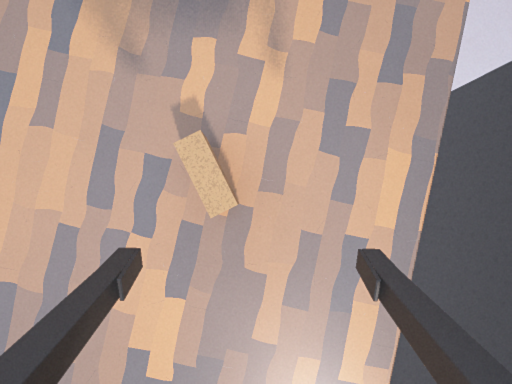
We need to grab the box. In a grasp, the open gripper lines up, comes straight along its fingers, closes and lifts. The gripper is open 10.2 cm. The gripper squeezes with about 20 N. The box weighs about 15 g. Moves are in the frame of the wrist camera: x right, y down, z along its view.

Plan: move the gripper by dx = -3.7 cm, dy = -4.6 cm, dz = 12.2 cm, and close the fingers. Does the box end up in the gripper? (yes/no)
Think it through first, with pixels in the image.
Open fingertips: (147, 174) and (268, 175)
Their height above the table: 2.2 cm
Way in: clear.
The fingers overlap it by 2.0 cm from their tips.
Width at the pads: 3.3 cm
Once gripped, the pads press on it head-on.
Weight: about 15 g
Center of mass: (208, 175)
The pads can hold that.
Answer: yes
